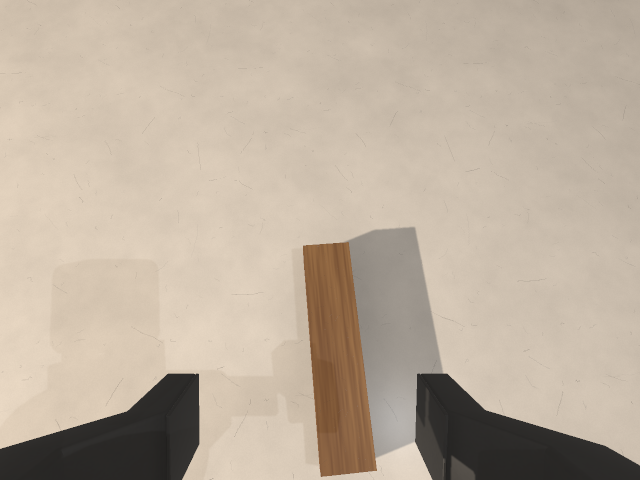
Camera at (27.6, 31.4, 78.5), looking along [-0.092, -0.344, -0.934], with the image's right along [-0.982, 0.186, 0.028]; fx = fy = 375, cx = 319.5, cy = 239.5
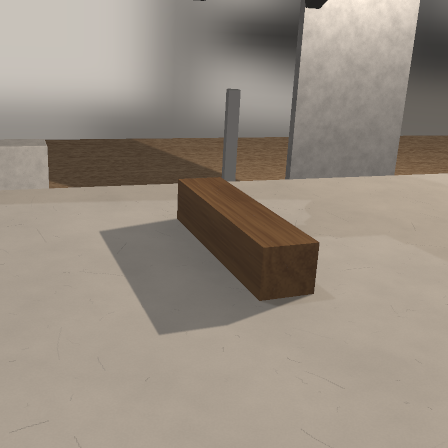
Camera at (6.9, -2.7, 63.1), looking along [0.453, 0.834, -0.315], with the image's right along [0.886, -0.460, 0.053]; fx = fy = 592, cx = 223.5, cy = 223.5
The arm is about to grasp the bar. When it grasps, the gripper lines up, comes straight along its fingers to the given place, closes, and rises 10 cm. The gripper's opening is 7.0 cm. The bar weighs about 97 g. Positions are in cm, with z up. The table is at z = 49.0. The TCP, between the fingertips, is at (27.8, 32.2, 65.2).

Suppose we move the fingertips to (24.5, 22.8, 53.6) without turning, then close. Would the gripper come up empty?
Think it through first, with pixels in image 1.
Open fingertips: (281, 244) and (380, 245)
Their height above the table: 4.6 cm
Way in: clear.
Between the pads: nothing. They close 1.0 cm short of it.
Answer: Yes.
